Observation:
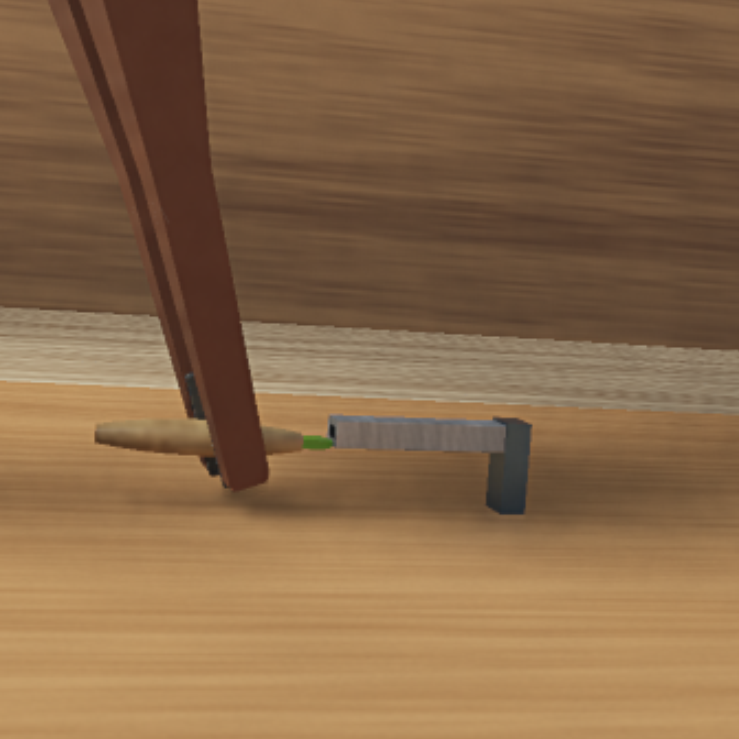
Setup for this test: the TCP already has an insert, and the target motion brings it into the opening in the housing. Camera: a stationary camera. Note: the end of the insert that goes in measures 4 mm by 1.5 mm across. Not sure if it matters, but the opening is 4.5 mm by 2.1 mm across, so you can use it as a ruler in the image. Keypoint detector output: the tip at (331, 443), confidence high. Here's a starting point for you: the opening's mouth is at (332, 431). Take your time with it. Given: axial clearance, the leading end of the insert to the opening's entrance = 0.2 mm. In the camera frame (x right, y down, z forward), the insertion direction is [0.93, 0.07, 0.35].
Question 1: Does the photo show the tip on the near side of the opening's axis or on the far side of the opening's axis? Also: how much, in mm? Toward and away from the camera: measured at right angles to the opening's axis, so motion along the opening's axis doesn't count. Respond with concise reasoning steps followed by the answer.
Tip at (331, 443), opening at (332, 431)
Gap along the axis ≈ 0.2 mm
Pushed straight in, it lands at (333, 443)
Its miss has a component of 1.3 px to the near side
Scale that way ≈ 1.41 px/mm
Offset = 1.3 / 1.41 = 0.9 mm
Final answer: near side, 0.9 mm
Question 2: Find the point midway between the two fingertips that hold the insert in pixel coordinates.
(236, 476)
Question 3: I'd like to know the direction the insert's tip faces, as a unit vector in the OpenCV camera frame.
[0.95, 0.08, 0.29]
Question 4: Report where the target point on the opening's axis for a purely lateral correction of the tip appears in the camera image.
(330, 431)
